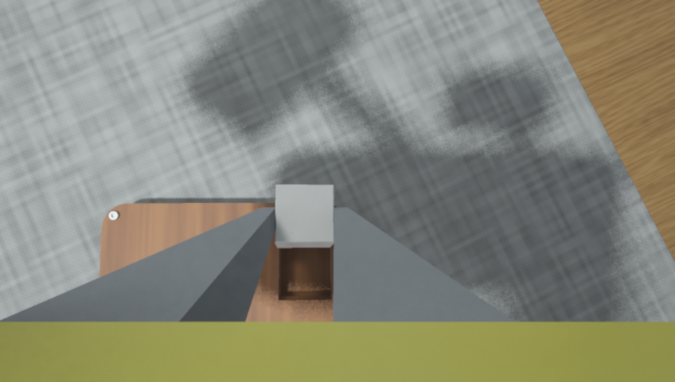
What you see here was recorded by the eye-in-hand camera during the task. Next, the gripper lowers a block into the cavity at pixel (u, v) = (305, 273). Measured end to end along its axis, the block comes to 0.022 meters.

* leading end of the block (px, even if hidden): (303, 221)
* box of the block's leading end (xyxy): [278, 197, 328, 246]
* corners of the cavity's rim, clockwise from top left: (279, 247), (331, 246), (331, 299), (278, 300)
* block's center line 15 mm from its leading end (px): (304, 216)
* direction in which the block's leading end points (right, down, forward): [-0.10, 0.24, 0.97]
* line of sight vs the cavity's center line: 9°
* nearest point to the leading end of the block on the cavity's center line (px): (304, 275)
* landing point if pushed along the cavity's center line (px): (304, 221)
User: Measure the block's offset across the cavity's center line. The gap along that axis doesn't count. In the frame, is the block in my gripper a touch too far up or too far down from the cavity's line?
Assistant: up
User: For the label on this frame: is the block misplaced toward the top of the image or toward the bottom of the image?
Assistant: Top
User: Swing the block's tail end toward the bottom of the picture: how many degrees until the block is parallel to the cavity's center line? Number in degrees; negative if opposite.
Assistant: 9
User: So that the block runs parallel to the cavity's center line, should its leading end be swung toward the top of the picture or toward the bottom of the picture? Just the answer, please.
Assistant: up
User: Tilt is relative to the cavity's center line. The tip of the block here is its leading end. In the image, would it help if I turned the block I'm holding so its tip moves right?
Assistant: Yes
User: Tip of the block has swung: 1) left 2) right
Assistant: 1
